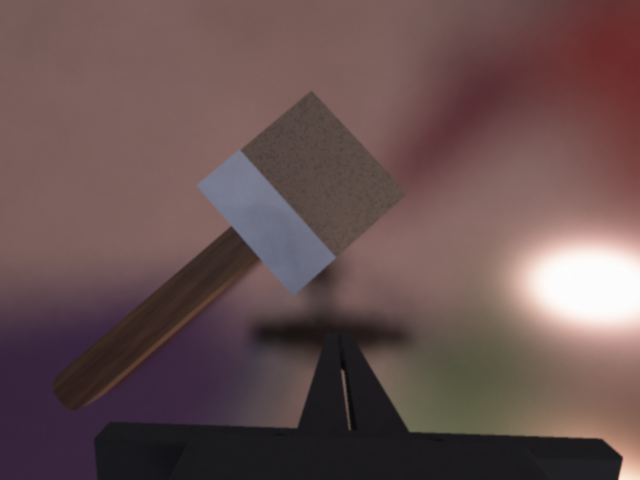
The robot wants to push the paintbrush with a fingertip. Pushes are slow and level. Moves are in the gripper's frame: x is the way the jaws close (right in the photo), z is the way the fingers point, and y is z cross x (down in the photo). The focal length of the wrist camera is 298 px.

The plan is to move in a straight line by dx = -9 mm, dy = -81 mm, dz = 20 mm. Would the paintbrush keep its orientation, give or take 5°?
No.
